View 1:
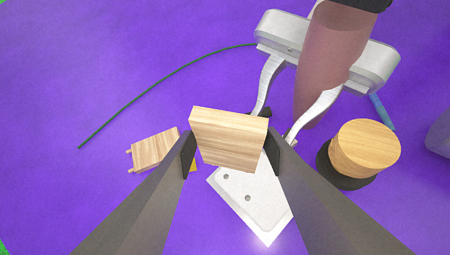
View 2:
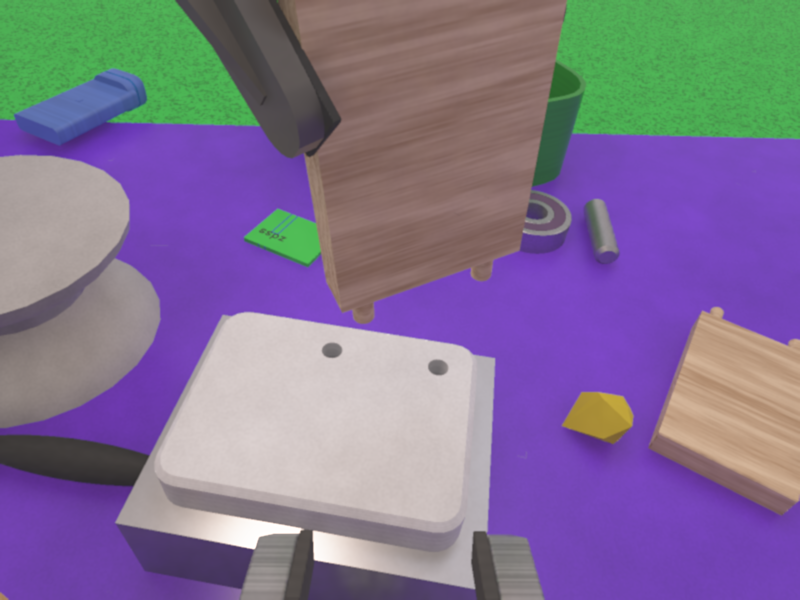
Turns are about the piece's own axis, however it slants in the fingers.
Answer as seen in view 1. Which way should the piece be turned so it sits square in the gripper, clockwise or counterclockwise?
Counterclockwise
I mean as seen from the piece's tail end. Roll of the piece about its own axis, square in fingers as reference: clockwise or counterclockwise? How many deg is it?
15° clockwise
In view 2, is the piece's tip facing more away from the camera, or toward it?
Away
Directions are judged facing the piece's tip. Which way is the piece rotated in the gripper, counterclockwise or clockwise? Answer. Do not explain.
Counterclockwise
